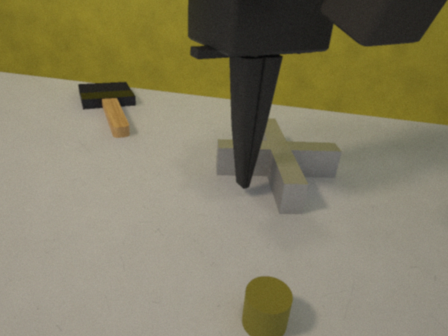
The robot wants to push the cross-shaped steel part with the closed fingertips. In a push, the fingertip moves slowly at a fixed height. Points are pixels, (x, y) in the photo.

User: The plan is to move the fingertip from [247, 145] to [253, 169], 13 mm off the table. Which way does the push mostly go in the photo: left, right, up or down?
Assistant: down

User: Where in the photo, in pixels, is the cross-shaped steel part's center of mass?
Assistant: [276, 158]

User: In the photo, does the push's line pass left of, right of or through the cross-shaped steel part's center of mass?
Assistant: Left of it

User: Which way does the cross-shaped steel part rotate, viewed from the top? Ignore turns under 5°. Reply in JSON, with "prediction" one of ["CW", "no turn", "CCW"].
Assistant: {"prediction": "CCW"}
